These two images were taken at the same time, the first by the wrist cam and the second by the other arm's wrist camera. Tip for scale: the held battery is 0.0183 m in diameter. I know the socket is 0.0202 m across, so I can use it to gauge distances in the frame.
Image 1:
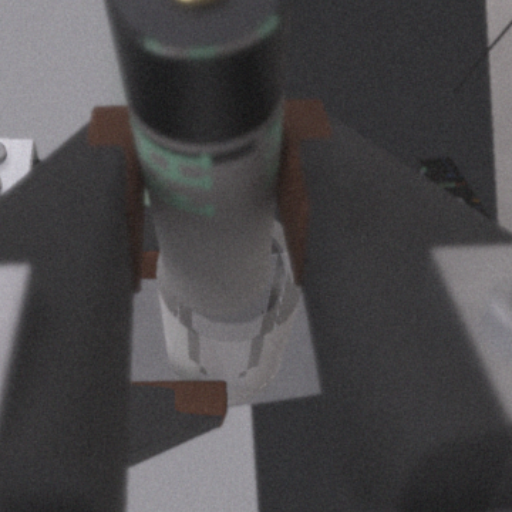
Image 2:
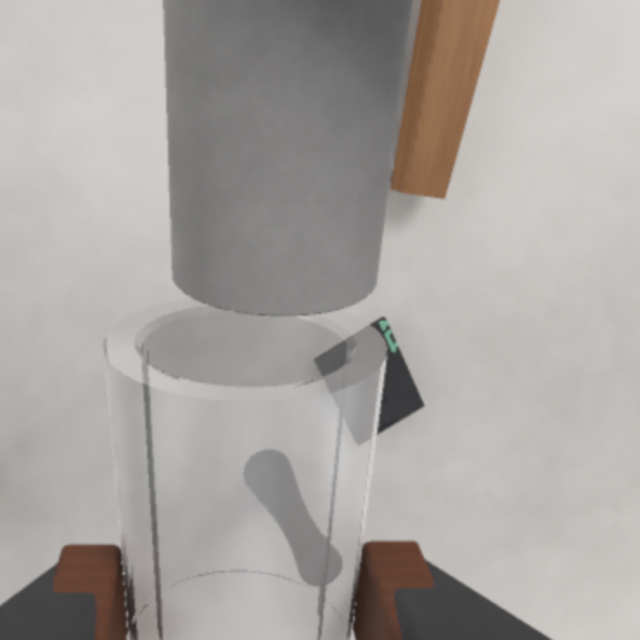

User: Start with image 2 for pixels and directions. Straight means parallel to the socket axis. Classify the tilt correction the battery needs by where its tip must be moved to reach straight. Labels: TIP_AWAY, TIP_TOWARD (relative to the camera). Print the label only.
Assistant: TIP_TOWARD
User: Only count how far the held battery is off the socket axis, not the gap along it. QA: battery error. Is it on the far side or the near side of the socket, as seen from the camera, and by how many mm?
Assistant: Near side, 2.5 mm
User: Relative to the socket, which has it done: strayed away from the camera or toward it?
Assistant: toward
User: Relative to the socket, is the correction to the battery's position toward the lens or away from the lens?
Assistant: Away from the lens
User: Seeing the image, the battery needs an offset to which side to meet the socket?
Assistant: The left
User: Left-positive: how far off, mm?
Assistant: -2.5 mm
